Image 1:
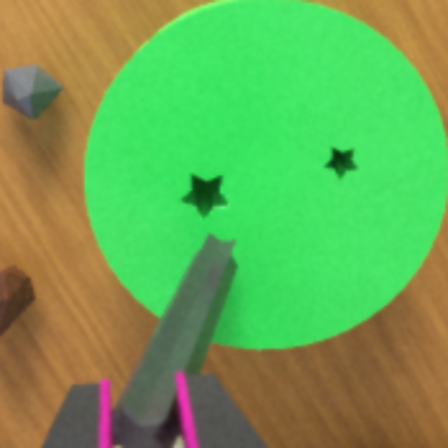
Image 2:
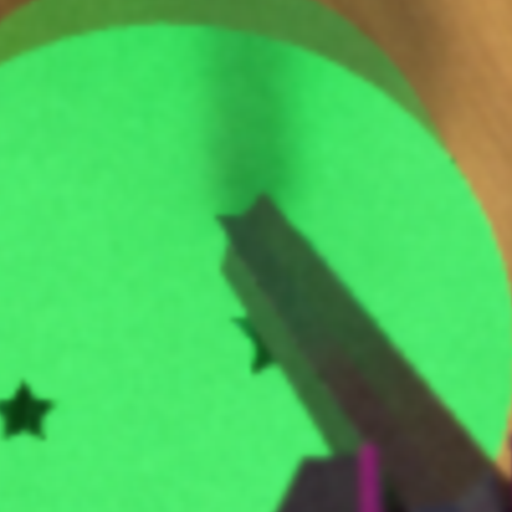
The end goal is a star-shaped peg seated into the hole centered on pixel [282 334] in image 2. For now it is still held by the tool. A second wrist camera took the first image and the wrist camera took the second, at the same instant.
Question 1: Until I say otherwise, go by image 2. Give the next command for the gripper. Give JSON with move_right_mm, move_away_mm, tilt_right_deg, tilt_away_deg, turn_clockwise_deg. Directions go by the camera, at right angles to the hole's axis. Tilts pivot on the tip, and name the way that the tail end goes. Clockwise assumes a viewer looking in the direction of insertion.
{"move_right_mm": 2.1, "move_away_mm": 14.0, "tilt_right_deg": -9, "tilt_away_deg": 1, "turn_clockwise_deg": -11}
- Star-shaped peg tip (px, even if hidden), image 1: (218, 252)
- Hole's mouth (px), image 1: (205, 195)
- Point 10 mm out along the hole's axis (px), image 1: (205, 205)
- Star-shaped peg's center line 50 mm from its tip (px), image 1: (182, 333)
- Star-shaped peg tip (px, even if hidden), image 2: (253, 234)
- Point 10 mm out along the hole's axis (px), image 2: (286, 363)
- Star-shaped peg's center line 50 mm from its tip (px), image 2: (348, 367)
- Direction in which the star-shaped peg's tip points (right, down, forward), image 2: [-0.27, -0.15, 0.95]
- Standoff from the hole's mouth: 2.1 mm
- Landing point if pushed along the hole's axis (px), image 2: (252, 230)
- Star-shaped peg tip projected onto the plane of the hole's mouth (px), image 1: (218, 249)
